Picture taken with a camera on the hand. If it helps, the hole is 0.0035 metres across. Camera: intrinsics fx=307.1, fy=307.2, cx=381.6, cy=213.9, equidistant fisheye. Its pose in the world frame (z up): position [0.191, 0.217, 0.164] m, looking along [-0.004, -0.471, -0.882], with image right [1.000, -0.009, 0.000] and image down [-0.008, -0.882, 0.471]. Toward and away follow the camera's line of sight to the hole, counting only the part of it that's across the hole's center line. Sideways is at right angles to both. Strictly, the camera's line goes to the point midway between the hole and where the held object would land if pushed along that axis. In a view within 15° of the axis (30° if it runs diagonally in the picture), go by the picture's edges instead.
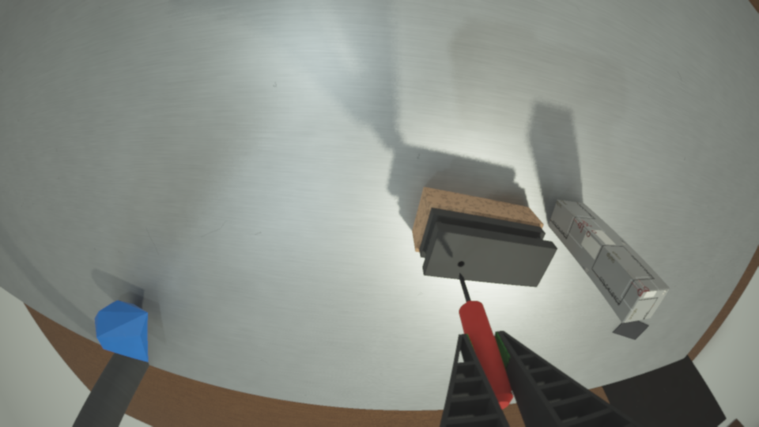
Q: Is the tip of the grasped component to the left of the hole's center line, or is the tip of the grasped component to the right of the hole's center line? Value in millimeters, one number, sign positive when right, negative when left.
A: -2.0
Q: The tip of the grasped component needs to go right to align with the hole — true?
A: Yes
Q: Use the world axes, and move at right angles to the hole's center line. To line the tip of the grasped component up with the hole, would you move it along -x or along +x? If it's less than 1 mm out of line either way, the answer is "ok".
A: +x
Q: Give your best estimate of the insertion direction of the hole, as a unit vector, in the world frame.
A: [0.00, 0.00, -1.00]
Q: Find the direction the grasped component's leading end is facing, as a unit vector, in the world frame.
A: [0.00, 0.00, -1.00]
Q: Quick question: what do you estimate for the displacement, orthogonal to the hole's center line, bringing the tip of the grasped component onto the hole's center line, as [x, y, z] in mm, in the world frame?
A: [2.1, 0.1, 0.0]
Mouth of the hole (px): (461, 264)
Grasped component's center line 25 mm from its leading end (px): (471, 310)
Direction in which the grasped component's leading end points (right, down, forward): [0.00, -0.47, 0.88]
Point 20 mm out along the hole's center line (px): (470, 291)
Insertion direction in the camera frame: [0.00, -0.47, 0.88]
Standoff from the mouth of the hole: 6.9 mm
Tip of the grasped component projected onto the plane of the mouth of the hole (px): (456, 264)
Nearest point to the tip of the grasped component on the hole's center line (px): (464, 272)
